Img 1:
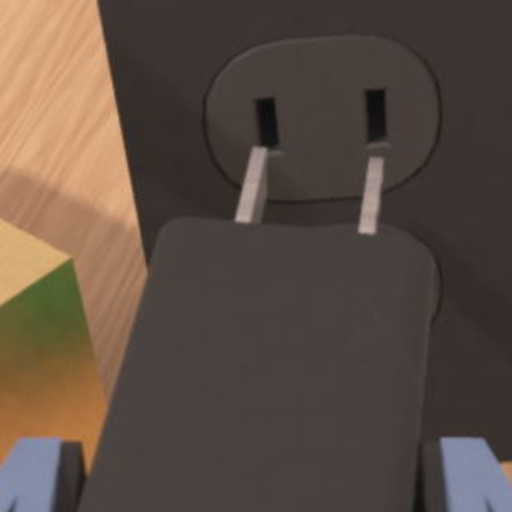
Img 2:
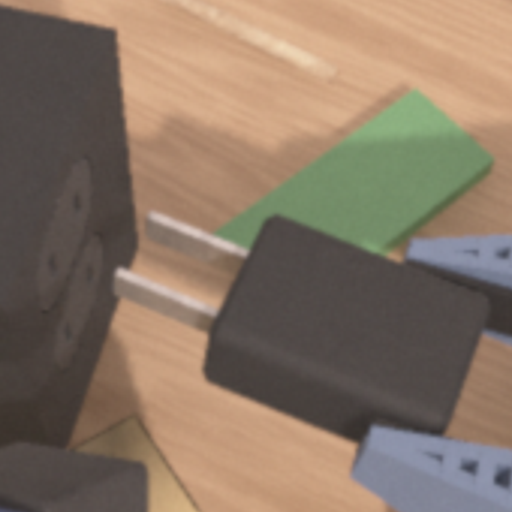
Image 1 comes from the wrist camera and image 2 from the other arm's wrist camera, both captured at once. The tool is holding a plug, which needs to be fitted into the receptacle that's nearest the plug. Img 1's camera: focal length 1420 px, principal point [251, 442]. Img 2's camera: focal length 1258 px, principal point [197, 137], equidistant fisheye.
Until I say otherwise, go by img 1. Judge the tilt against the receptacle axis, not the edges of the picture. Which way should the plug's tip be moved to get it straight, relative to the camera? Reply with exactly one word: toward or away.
away
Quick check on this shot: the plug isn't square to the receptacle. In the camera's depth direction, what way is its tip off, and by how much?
Toward the camera, 3°
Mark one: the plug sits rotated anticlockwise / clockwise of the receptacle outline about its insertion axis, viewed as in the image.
clockwise
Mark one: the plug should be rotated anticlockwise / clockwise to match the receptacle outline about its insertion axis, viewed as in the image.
anticlockwise
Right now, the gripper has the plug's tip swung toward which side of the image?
Right
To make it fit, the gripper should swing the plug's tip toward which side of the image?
Left
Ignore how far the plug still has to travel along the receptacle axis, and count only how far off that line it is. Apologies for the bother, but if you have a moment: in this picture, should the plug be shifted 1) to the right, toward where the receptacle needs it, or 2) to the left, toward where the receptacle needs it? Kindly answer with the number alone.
1
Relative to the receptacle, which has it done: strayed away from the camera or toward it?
toward
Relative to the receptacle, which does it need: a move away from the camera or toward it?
away
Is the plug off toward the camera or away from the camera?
toward the camera
